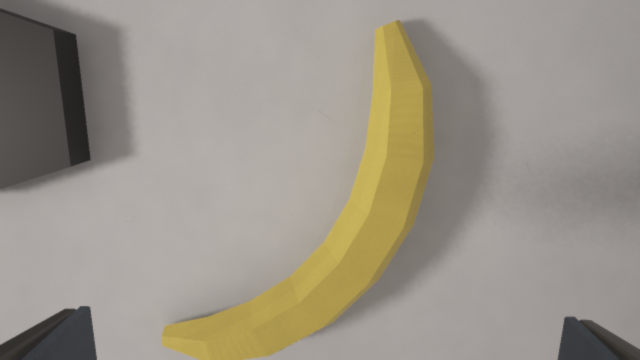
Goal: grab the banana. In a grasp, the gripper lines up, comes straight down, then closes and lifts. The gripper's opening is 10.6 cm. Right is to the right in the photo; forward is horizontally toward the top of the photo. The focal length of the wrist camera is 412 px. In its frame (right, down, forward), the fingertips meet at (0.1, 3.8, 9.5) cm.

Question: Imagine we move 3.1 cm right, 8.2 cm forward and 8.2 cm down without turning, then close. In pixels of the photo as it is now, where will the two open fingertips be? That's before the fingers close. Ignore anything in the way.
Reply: (269, 17) and (553, 19)

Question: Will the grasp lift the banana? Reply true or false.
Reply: false

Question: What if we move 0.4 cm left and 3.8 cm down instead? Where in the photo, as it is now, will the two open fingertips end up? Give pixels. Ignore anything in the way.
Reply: (149, 267) and (481, 274)
